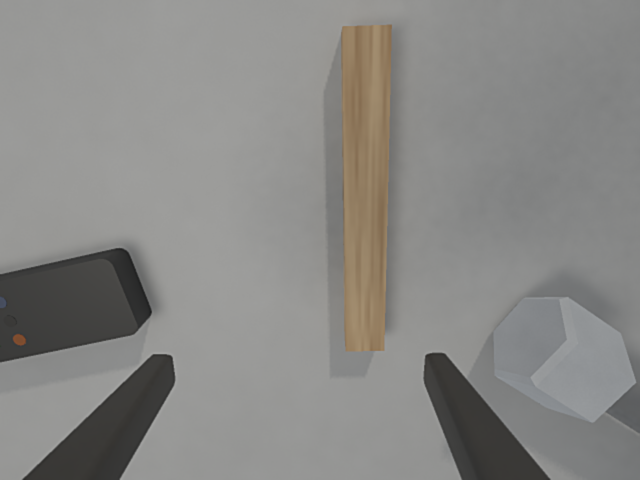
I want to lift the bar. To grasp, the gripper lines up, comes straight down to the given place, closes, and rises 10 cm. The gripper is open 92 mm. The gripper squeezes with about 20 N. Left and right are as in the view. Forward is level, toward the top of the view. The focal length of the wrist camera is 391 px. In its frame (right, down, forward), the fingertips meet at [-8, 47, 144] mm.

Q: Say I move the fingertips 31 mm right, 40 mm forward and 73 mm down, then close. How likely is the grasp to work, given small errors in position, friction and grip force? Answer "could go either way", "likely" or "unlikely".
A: could go either way
